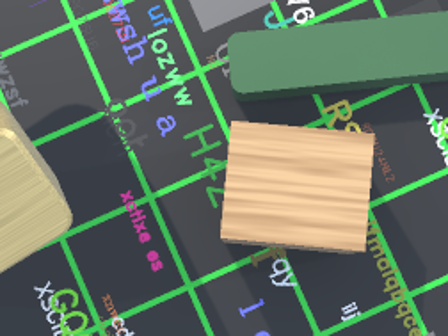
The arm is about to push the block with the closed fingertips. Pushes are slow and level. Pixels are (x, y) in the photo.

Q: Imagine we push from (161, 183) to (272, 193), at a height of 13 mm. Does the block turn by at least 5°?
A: No.
